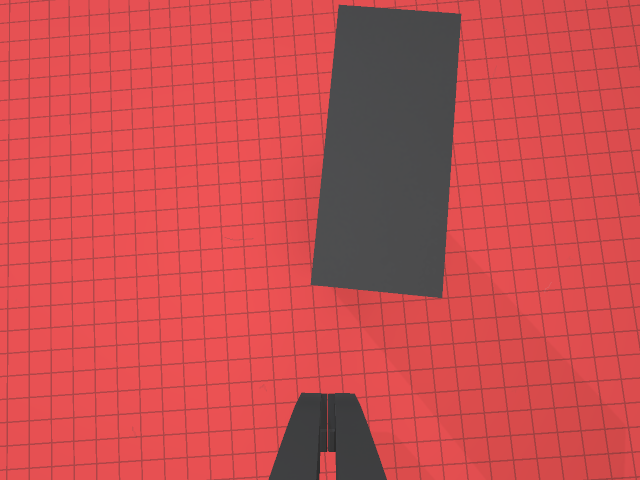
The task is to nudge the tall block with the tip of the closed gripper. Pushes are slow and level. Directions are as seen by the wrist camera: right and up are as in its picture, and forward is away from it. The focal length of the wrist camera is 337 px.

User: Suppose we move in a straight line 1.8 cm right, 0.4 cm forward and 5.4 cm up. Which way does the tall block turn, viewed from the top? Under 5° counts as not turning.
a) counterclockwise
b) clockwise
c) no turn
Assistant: a
